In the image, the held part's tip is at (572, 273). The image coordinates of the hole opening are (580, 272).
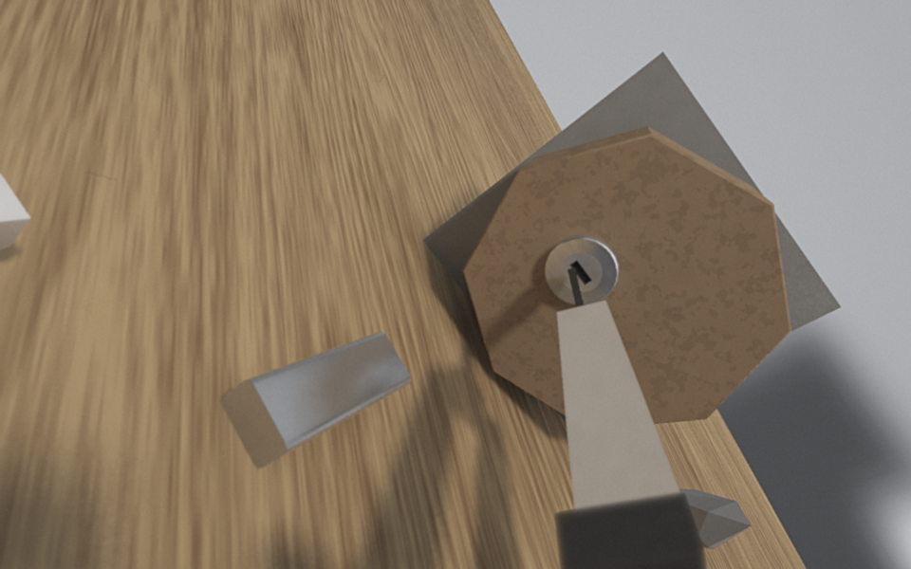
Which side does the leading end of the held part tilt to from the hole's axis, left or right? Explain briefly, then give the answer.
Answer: Leading end at (572, 273)
10 mm back along its center line: (576, 290)
If it were straight, that would be at (569, 283)
The difference has a component of 8.2 px right
At about 3.23 px/mm, that's 8.2 / 3.23 = 2.5 mm
Its back end leans asin(2.5 / 10) = 14° that way, so its leading end points left
Answer: left
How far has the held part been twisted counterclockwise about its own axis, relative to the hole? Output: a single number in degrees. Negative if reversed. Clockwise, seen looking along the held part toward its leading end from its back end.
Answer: -23
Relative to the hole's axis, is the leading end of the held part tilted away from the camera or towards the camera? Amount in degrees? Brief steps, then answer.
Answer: Leading end at (572, 273)
10 mm back along its center line: (576, 290)
If it were straight, that would be at (569, 283)
The difference has a component of 5.7 px away from the camera
At about 2.96 px/mm, that's 5.7 / 2.96 = 1.9 mm
Its back end leans asin(1.9 / 10) = 11° that way, so its leading end points towards the camera
Answer: 11° towards
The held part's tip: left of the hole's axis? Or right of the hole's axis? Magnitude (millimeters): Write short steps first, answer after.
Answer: Leading end at (572, 273), hole at (580, 272)
Gap along the axis ≈ 2.7 mm
Pushed straight in, it lands at (573, 270)
Its miss has a component of 7.8 px left
Scale that way ≈ 3.04 px/mm
Offset = 7.8 / 3.04 = 2.6 mm
Answer: 2.6 mm left
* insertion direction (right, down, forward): [0.28, -0.33, 0.90]
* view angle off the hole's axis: 19°
